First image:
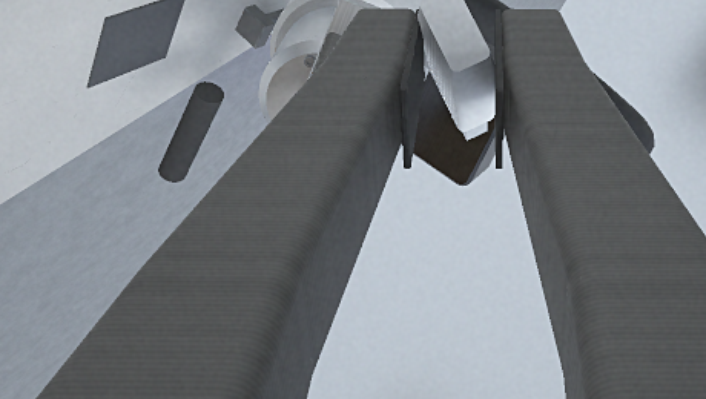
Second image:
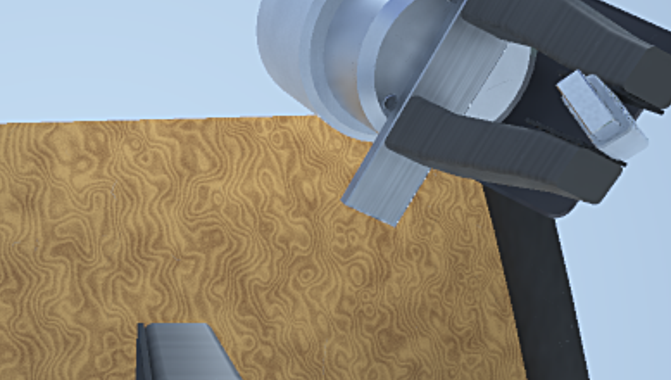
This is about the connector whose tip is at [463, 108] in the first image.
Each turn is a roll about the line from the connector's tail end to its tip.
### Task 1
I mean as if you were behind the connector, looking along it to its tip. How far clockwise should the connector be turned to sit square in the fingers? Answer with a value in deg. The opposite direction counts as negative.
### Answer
+26.2
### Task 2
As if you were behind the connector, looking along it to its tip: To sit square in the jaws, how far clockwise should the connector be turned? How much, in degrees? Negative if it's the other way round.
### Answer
+26.2
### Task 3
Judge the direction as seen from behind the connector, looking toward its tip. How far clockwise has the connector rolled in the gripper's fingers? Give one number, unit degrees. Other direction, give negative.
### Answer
-26.2
